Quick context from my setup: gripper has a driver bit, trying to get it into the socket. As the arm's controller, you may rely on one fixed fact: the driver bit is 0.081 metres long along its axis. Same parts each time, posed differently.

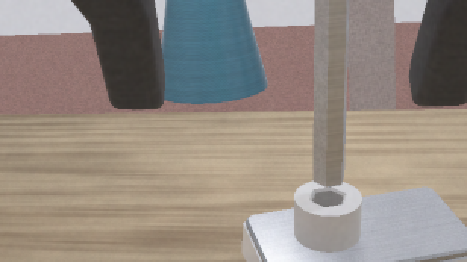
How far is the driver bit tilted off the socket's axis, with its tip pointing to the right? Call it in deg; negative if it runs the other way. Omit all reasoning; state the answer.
0
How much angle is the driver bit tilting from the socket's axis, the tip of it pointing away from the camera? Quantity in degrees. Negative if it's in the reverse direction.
0
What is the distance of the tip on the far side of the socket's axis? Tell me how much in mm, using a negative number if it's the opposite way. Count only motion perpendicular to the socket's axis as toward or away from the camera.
0.0
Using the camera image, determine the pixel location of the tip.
(328, 180)
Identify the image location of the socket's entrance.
(327, 197)
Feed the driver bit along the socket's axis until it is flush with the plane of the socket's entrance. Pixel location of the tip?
(328, 197)

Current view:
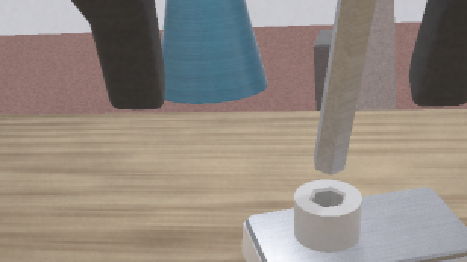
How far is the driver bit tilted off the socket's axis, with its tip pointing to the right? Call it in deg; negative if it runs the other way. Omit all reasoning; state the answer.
-6
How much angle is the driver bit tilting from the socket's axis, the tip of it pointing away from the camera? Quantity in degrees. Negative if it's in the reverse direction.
15
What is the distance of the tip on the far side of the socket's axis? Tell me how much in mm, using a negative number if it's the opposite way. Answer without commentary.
0.0
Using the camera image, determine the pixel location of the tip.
(328, 164)
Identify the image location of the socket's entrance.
(327, 197)
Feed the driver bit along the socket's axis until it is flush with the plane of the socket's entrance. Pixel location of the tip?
(327, 197)

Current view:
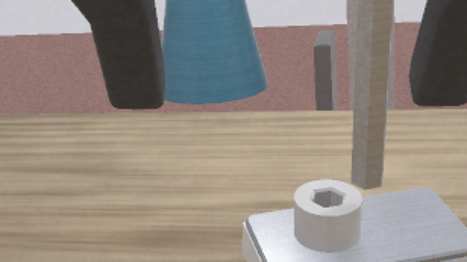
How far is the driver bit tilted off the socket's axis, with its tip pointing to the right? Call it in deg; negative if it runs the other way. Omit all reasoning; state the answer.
0
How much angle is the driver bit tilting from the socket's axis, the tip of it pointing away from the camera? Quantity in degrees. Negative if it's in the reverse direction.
7
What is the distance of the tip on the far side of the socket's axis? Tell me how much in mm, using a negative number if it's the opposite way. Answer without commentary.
-4.5
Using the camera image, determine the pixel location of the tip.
(366, 181)
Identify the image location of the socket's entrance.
(327, 197)
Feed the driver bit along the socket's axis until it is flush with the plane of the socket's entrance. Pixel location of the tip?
(365, 207)

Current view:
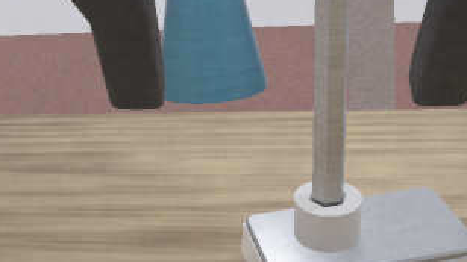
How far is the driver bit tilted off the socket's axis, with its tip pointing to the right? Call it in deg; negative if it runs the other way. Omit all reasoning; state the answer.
0
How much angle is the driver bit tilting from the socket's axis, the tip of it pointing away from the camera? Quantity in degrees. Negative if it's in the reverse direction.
0
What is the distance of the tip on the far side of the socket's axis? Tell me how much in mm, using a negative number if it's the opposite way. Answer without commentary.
0.0
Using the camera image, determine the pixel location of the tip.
(327, 196)
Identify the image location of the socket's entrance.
(327, 197)
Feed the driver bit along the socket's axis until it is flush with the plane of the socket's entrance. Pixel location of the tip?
(327, 197)

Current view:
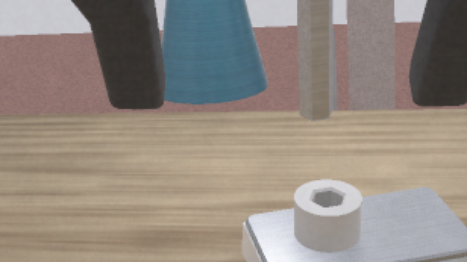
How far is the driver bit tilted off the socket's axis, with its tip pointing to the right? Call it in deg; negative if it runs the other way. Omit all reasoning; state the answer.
1
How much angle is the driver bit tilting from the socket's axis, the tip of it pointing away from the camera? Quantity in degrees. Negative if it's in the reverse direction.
2
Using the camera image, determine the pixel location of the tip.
(316, 114)
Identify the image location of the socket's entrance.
(327, 197)
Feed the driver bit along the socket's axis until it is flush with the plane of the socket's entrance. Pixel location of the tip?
(314, 196)

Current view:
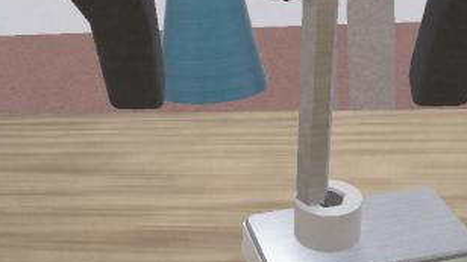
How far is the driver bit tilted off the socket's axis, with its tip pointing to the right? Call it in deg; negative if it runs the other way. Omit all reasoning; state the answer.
-2
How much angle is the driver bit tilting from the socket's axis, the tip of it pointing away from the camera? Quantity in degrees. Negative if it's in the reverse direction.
5
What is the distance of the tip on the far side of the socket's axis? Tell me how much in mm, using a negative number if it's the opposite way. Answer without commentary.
-1.7
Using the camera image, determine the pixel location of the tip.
(311, 197)
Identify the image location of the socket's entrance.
(327, 197)
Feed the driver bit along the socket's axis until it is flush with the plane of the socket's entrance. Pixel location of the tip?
(311, 199)

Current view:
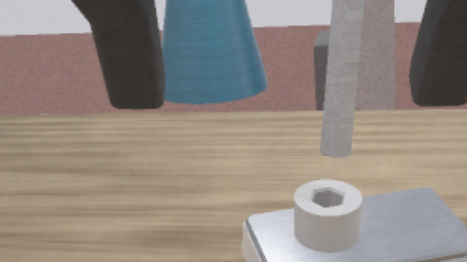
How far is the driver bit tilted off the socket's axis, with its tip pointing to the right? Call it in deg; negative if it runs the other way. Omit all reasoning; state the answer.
-3
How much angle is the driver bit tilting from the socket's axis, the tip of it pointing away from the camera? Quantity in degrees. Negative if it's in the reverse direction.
-17
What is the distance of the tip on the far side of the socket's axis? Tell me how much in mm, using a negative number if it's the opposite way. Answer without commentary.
4.7
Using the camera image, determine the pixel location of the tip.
(335, 154)
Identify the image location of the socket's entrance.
(327, 197)
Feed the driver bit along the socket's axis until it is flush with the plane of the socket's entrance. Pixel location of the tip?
(334, 188)
